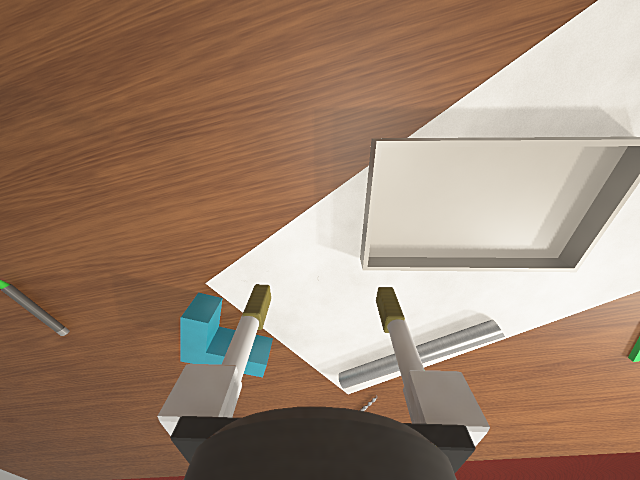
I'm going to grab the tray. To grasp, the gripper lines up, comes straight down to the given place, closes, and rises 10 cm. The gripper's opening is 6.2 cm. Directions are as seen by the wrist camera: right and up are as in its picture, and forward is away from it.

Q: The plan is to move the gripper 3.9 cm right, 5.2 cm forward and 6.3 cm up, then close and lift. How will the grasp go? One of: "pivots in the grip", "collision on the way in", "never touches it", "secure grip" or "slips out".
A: secure grip
